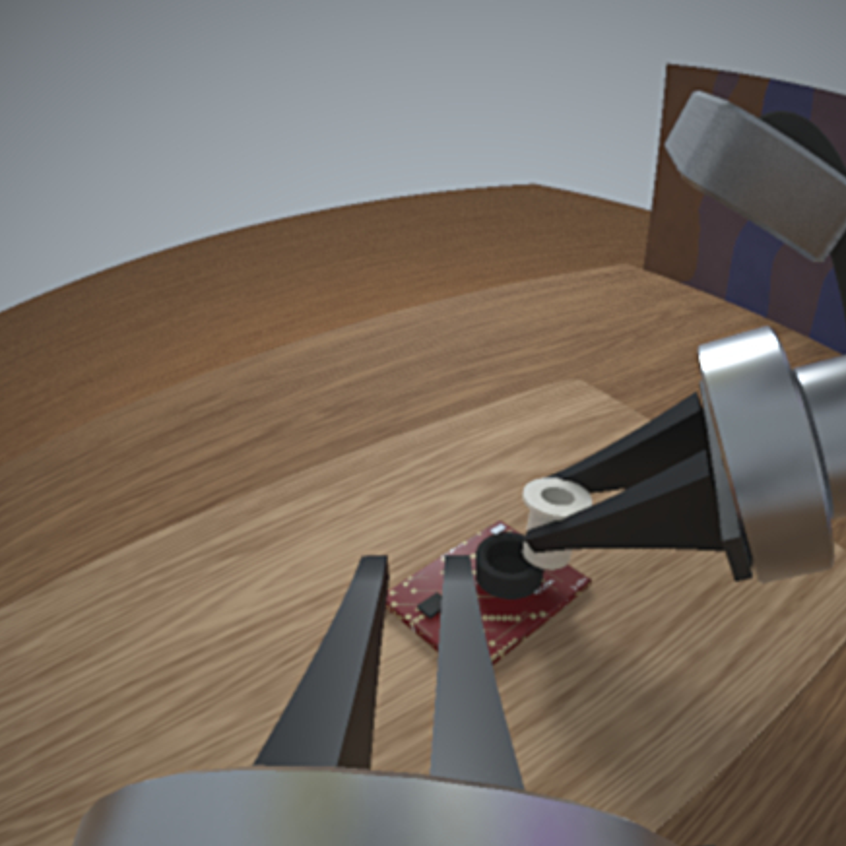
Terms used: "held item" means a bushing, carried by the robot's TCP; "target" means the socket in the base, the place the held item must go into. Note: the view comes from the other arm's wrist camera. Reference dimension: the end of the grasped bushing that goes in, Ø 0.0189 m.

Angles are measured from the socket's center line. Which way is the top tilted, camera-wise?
Away from the camera.

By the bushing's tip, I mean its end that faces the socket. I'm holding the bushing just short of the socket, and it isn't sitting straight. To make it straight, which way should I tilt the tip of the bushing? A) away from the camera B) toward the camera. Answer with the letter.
A

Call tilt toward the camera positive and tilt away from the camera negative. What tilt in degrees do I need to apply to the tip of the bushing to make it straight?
-5.3°

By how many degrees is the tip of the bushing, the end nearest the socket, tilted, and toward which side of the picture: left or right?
2.6° to the left

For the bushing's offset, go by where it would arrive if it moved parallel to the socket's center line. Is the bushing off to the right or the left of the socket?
It's off to the right.

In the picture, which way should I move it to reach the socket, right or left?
left

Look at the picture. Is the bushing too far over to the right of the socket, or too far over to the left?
right
